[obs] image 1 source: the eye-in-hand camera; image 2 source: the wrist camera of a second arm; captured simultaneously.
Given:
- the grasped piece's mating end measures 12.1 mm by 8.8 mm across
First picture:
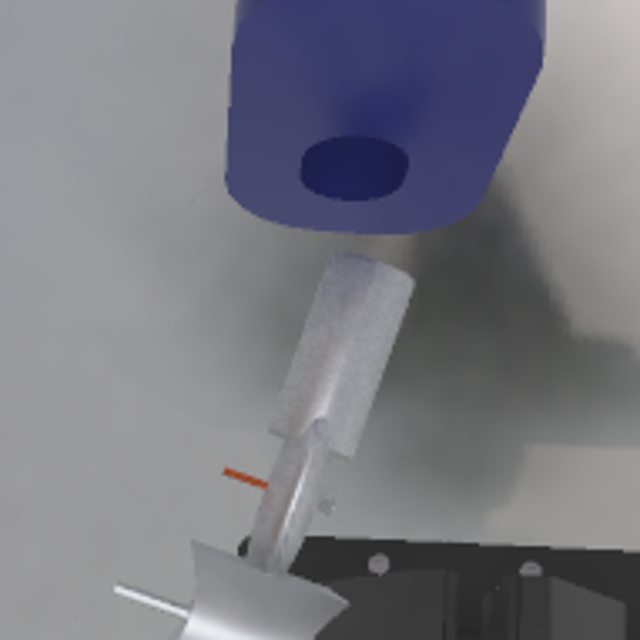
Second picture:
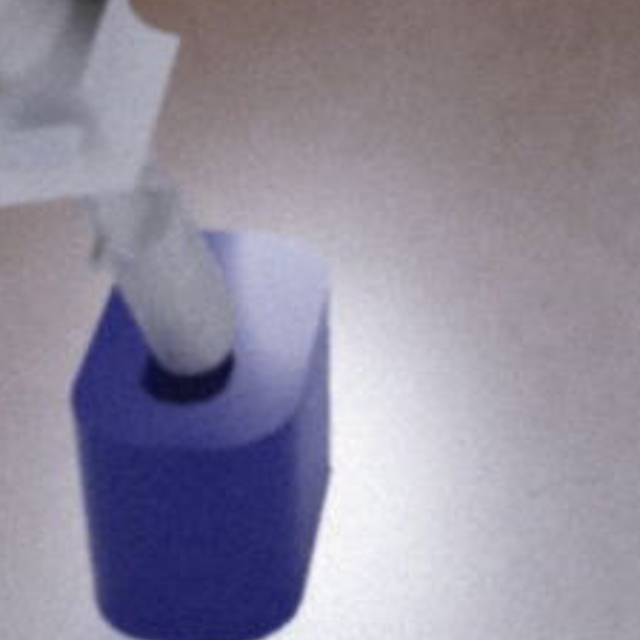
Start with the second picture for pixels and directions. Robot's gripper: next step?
Swing the grasped piece's rear end 18° right and 10° away from the camera, pivoting on its tip. Twist it 3° counterclockwise, as seen from its rear end. Shift the grasped piece 0.16 cm left and 0.54 cm away from the camera. Then slide it straight in.
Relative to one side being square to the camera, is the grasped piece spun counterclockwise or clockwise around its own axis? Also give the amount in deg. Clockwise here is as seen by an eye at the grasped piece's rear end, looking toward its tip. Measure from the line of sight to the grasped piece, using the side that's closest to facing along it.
31° clockwise
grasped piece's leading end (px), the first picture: (371, 270)
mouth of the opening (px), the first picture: (353, 170)
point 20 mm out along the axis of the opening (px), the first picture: (342, 359)
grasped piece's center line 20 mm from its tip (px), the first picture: (305, 456)
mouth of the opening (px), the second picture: (188, 370)
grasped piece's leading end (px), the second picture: (200, 335)
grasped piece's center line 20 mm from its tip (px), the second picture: (132, 207)
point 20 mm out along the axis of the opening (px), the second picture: (177, 221)
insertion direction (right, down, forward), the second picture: [0.01, 0.78, 0.63]
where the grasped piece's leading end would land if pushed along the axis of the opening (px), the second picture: (204, 396)
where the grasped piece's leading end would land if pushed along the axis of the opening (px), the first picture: (375, 194)
